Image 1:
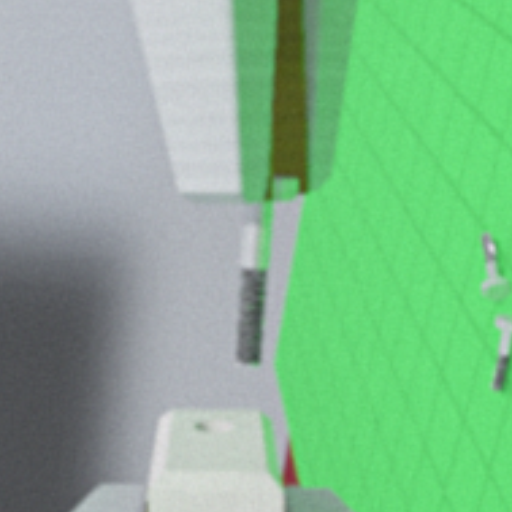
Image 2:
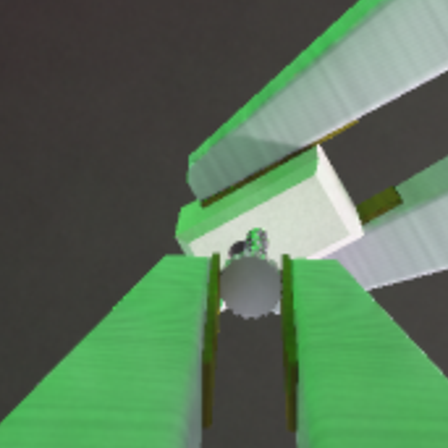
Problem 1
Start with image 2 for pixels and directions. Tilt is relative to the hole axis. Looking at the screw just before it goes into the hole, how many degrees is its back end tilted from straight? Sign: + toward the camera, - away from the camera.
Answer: +3°

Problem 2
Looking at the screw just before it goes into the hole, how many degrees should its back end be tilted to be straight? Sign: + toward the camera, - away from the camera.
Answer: -3°

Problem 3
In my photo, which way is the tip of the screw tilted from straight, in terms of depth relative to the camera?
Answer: Away from the camera

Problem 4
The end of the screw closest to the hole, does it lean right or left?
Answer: It leans right.

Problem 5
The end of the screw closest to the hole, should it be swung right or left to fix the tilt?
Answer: It should be swung left.

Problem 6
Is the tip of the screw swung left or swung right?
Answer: It's swung right.

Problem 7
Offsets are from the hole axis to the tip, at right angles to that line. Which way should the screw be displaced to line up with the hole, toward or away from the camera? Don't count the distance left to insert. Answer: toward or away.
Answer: away

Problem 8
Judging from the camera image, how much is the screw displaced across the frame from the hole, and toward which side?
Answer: 2 mm toward the right

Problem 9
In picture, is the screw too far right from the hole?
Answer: Yes
